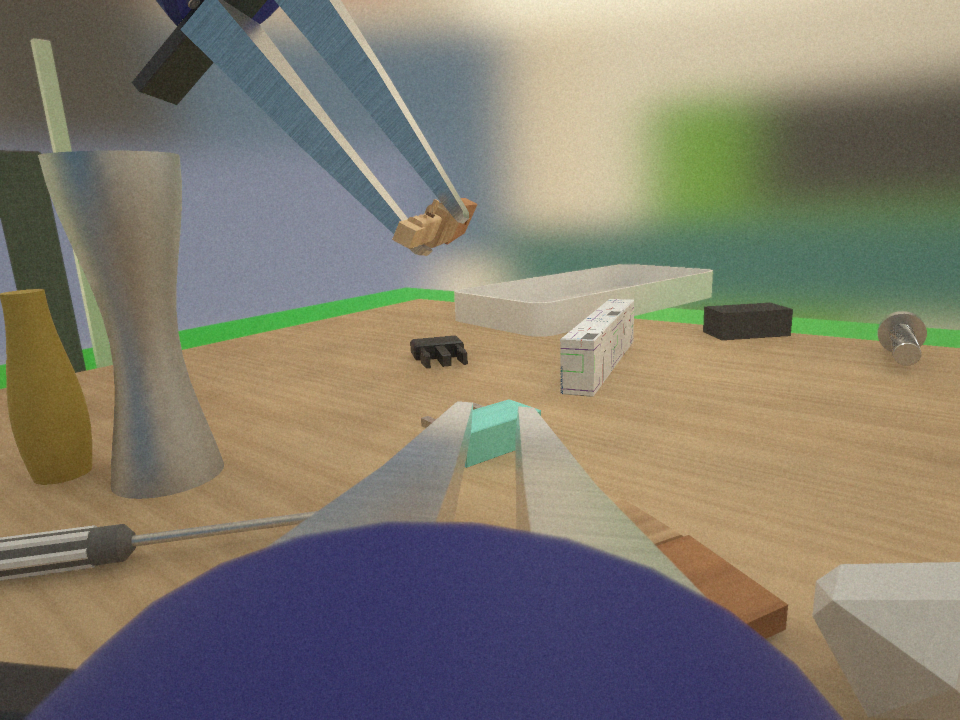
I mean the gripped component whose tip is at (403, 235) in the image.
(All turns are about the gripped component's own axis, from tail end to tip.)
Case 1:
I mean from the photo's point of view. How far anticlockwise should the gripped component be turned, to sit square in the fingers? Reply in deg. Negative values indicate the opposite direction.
-24
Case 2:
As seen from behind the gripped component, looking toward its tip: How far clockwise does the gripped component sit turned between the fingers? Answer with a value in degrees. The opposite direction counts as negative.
24
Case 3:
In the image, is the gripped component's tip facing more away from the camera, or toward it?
toward
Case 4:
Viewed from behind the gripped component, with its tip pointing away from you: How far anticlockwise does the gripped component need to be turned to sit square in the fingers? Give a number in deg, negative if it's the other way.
24
